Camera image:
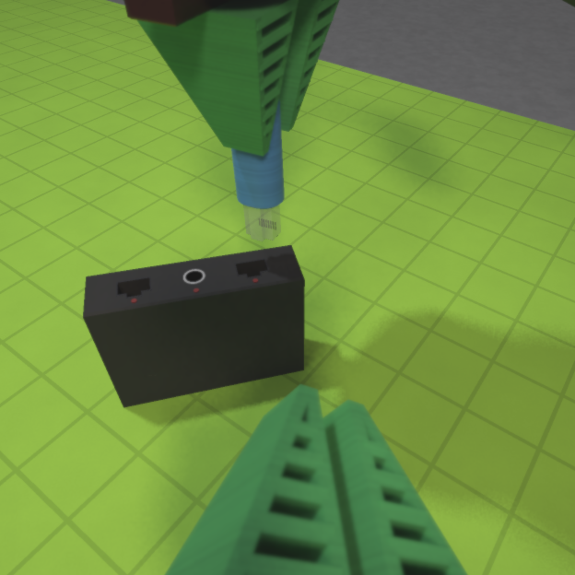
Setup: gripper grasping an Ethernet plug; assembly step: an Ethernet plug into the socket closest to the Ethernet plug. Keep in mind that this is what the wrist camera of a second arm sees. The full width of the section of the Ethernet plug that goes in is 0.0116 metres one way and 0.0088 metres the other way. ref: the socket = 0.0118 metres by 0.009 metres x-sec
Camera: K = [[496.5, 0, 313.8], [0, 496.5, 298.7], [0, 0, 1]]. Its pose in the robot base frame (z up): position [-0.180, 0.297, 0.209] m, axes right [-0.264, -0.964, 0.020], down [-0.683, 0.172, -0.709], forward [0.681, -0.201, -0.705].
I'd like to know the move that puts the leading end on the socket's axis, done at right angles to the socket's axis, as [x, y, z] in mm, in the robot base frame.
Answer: [-1.8, 6.1, 0.0]
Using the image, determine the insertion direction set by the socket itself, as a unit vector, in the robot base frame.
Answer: [0.00, 0.00, -1.00]
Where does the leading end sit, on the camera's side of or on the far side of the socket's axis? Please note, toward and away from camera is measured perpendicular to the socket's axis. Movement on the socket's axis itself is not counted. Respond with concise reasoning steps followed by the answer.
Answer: Leading end at x=263, y=233, socket at x=251, y=267
Gap along the axis ≈ 14.5 mm
Pushed straight in, it lands at x=265, y=262
Its miss has a component of 4.2 px away from the camera
Scale that way ≈ 1.62 px/mm
Offset = 4.2 / 1.62 = 2.6 mm
So: Far side
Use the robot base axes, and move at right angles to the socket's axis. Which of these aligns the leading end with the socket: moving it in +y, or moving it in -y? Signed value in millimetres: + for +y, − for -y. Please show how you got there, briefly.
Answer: Move right ≈ -5.8 mm, along [-0.14, -0.99, 0.00]
Move away from the camera ≈ -2.6 mm, along [0.99, -0.14, 0.00]
y: -5.8 × -0.99 + -2.6 × -0.14 = 6.1 mm
So: 6.1
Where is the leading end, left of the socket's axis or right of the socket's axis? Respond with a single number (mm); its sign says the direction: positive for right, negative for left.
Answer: 5.8
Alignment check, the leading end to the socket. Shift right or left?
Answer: Left
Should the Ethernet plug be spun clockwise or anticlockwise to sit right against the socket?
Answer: anticlockwise
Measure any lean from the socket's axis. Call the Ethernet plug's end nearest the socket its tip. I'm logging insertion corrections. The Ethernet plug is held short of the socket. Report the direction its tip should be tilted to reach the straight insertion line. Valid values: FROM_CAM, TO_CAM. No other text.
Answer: FROM_CAM
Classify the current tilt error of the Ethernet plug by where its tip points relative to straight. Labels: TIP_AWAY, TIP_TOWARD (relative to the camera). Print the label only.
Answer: TIP_TOWARD
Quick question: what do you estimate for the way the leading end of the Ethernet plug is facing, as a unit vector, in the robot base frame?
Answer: [-0.07, 0.00, -1.00]
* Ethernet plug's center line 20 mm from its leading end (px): x=259, y=186
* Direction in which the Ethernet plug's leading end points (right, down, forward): [0.00, 0.75, 0.66]
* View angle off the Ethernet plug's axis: 57°
